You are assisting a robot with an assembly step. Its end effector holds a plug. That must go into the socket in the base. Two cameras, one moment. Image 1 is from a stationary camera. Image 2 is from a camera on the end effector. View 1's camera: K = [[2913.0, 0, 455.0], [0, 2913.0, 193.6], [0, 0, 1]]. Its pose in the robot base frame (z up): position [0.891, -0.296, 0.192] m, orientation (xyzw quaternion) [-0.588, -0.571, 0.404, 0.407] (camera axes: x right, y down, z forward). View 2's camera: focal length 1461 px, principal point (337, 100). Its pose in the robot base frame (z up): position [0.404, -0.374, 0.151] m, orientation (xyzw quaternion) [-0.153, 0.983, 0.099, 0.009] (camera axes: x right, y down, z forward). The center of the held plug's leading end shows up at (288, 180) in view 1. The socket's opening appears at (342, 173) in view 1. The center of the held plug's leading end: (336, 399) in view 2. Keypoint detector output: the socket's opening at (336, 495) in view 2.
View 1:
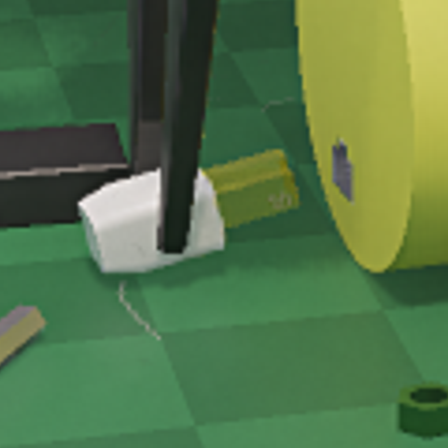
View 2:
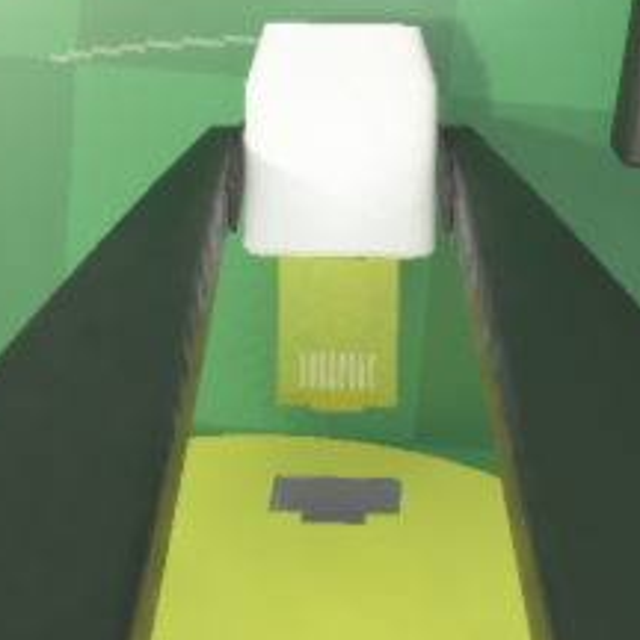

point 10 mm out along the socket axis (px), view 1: (289, 179)
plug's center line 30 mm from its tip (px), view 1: (130, 227)
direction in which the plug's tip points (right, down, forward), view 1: [0.93, -0.28, 0.23]
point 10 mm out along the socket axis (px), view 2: (336, 401)
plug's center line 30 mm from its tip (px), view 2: (341, 98)
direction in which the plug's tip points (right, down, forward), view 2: [-0.02, 1.00, 0.02]
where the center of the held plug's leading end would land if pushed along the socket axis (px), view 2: (336, 494)
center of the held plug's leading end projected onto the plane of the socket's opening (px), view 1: (342, 173)

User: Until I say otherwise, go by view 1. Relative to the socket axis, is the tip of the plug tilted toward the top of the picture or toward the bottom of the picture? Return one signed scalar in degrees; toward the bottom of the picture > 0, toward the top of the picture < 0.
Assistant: -9

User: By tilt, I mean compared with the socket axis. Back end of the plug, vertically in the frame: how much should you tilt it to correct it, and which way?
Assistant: 9°, up

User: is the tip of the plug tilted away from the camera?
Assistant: no

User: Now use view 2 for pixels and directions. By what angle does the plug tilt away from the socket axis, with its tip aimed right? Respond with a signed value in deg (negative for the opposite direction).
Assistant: -1
